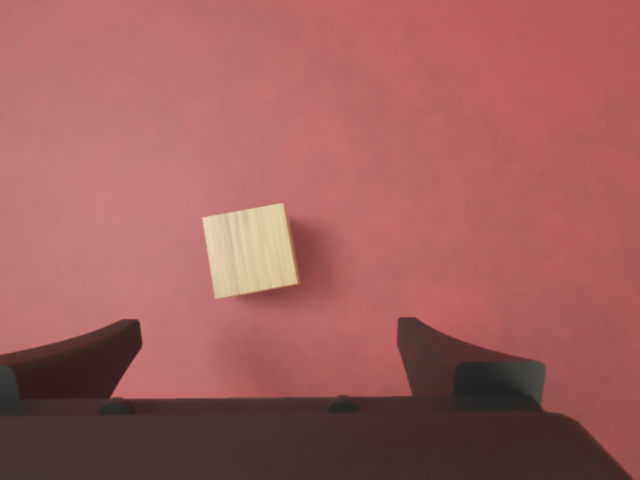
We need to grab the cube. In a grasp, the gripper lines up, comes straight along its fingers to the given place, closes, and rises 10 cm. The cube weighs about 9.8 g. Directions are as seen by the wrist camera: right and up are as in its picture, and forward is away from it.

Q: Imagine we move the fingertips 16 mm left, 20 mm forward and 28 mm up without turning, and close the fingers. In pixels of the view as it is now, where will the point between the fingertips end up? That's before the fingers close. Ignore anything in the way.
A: [229, 234]

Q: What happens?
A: It's held firmly, and lifts cleanly.

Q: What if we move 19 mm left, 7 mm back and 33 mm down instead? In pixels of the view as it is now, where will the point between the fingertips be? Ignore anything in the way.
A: [193, 464]
